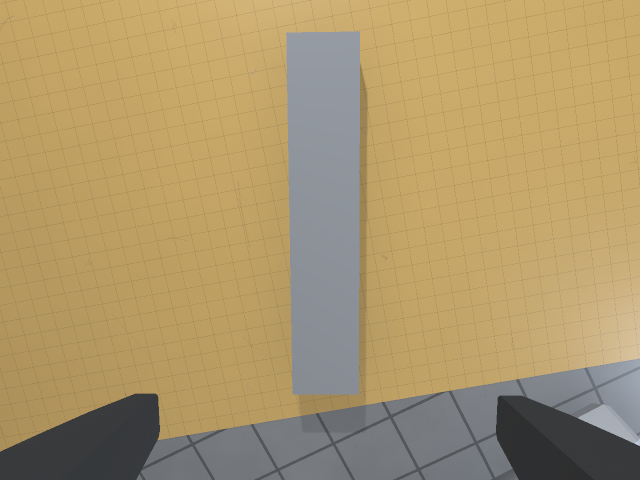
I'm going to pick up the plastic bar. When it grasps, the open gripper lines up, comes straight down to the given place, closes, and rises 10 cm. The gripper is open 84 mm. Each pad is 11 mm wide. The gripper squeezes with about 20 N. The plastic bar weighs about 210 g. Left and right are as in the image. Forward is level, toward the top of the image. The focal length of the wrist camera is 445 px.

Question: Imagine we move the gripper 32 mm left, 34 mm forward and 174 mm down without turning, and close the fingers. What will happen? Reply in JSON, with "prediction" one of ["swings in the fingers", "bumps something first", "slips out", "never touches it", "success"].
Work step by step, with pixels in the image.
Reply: Open fingertips: (209, 219) and (343, 218)
Their height above the table: 5 mm
Way in: a finger hits the plastic bar at (344, 214).
Answer: {"prediction": "bumps something first"}
